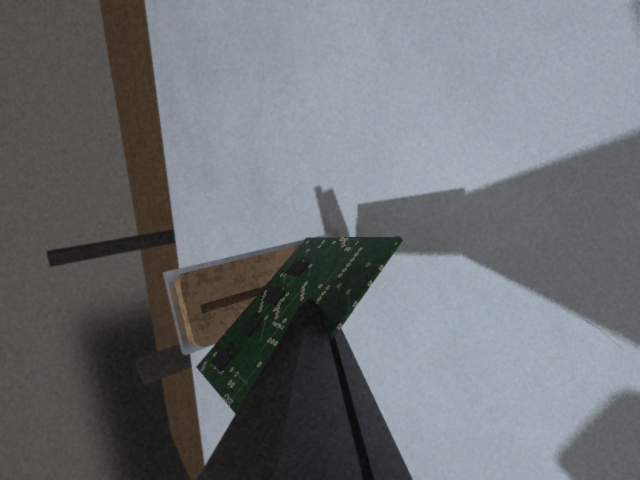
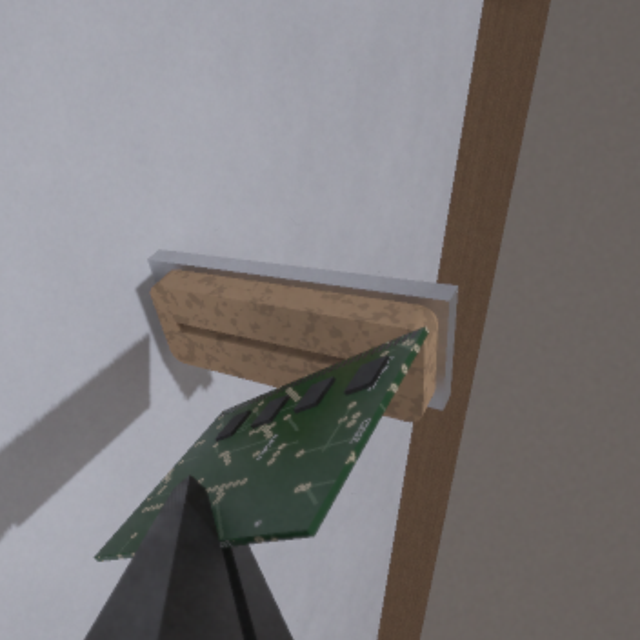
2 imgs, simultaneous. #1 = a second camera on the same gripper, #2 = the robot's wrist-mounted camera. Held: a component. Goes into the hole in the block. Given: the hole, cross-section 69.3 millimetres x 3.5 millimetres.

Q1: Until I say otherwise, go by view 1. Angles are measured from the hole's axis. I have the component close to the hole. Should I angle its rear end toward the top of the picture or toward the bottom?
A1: Top
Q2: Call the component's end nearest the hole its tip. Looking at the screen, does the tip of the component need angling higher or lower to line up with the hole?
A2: Lower
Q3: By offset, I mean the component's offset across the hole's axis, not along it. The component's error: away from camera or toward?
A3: Toward the camera.
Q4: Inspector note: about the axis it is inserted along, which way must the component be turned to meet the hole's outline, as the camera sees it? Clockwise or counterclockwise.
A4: clockwise
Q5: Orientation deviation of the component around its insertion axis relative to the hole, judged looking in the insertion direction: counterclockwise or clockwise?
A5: counterclockwise
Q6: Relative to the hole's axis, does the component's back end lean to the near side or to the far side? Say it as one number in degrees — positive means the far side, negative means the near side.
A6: -1
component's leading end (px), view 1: (256, 297)
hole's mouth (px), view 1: (277, 286)
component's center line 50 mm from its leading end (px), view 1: (323, 321)
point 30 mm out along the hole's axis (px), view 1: (312, 283)
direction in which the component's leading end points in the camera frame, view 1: [-0.54, 0.00, 0.84]
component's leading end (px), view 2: (307, 378)
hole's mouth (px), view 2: (274, 348)
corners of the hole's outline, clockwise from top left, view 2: (176, 322), (400, 370), (400, 381), (179, 331)
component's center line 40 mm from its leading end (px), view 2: (226, 484)
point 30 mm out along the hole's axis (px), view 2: (216, 422)
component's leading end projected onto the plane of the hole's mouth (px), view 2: (323, 355)
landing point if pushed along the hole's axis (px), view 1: (248, 298)
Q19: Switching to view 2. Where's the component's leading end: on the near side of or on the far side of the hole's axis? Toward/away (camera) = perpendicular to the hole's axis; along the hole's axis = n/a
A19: near side
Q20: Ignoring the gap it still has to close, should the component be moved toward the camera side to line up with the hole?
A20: No
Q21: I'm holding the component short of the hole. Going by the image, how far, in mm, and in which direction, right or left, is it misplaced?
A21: 11 mm, right
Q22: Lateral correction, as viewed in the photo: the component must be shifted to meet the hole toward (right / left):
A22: Left
